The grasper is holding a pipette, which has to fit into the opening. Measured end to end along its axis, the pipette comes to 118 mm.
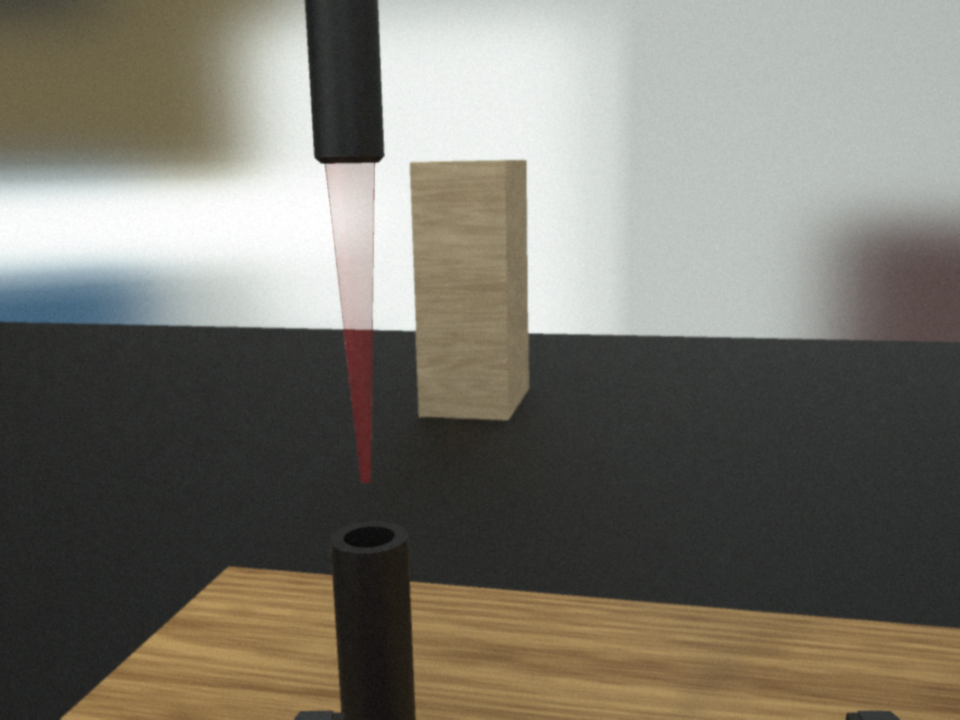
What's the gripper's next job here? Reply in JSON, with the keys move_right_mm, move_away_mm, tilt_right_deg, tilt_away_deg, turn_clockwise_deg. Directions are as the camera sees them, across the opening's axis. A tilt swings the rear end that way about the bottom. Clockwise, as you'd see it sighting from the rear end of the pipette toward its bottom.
{"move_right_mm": 0.1, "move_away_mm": 0.1, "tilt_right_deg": 0, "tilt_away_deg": 0, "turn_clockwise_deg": 0}

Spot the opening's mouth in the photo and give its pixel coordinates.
(369, 536)

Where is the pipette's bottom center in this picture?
(365, 481)

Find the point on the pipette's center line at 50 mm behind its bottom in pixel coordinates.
(351, 190)

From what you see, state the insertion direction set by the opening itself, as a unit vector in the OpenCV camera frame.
[0.02, 0.97, 0.22]

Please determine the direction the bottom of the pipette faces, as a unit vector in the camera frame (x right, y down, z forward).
[0.02, 0.97, 0.22]

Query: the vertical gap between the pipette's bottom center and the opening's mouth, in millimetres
10 mm

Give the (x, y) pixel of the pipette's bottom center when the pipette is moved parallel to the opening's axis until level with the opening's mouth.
(368, 536)

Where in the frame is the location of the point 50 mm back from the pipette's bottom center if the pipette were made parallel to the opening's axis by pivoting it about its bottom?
(350, 190)
